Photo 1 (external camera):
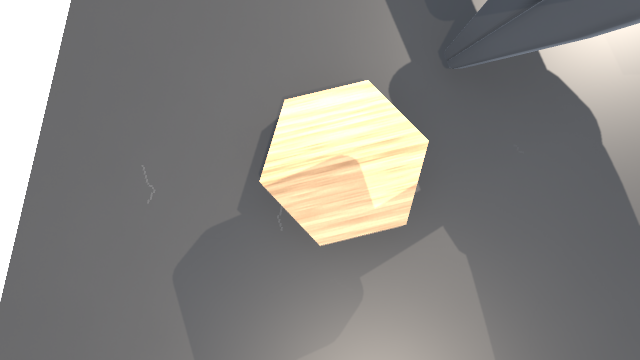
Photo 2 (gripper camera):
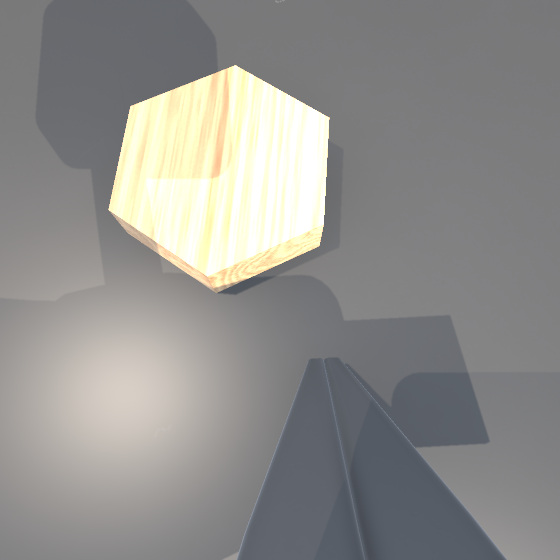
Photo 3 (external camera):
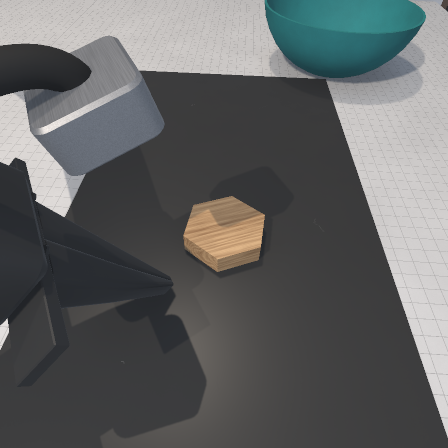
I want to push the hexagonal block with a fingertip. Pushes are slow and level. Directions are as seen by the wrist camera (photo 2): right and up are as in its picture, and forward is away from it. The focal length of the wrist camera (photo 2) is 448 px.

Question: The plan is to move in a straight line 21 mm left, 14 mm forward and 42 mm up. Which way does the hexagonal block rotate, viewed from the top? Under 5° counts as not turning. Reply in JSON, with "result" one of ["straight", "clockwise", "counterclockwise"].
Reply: {"result": "straight"}
